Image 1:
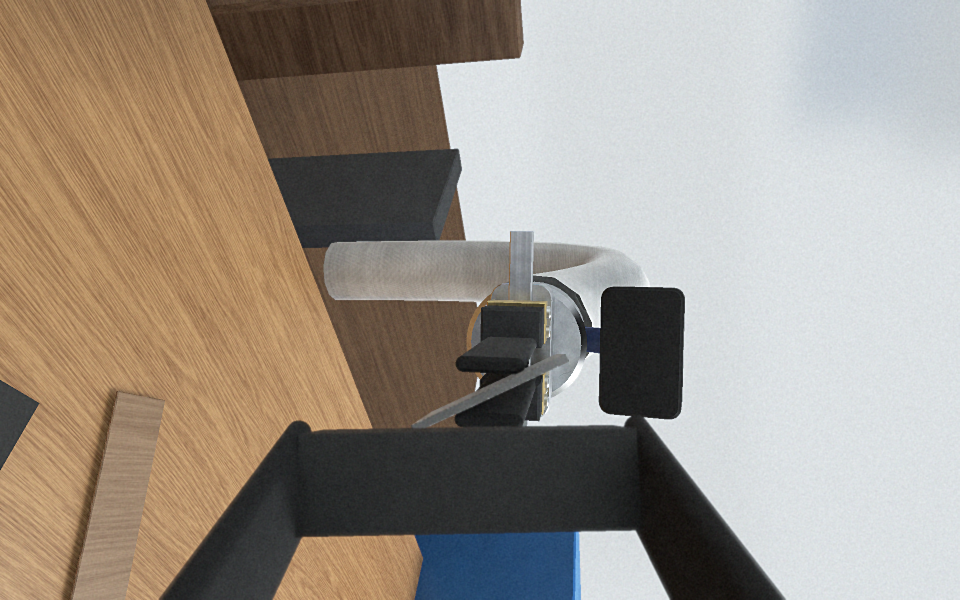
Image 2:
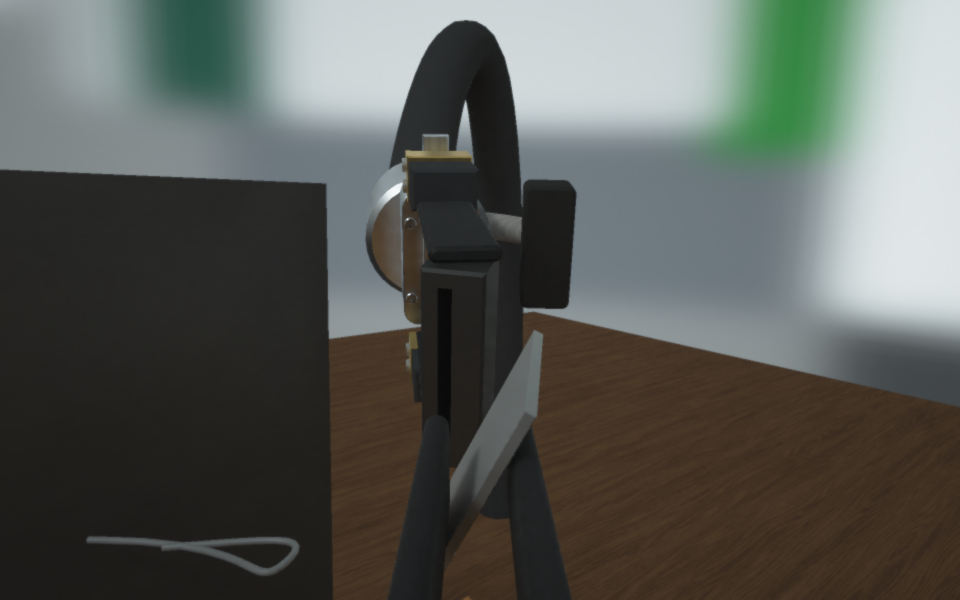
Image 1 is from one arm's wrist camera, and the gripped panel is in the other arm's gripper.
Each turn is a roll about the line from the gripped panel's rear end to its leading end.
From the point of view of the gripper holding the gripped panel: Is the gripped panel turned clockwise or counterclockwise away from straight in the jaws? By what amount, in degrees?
Clockwise, 26°
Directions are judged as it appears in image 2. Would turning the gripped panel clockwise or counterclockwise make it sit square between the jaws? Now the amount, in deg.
Counterclockwise, 26°
